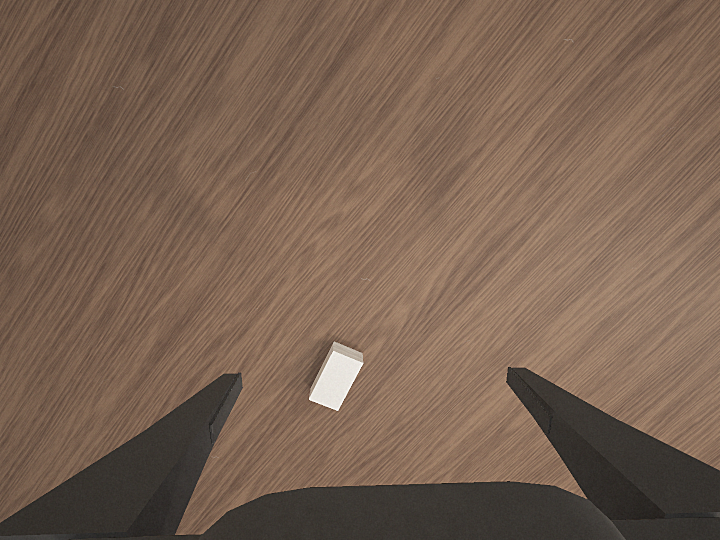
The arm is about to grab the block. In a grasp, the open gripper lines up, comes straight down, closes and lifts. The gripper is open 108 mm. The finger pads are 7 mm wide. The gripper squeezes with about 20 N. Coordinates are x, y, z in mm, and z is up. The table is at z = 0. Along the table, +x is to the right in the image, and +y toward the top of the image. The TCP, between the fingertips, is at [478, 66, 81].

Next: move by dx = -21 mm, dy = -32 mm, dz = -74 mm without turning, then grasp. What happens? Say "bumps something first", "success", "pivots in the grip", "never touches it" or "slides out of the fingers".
success
